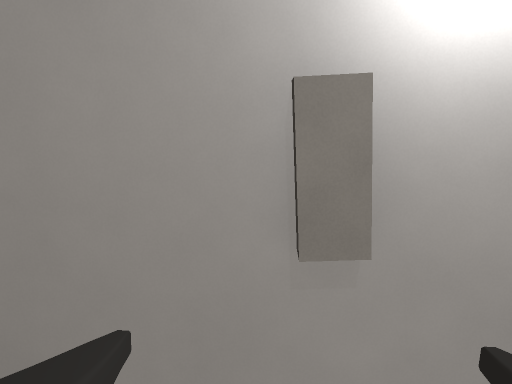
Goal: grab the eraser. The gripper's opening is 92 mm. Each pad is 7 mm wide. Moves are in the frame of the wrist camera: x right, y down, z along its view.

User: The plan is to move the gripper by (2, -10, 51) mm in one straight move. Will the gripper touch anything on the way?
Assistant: Yes
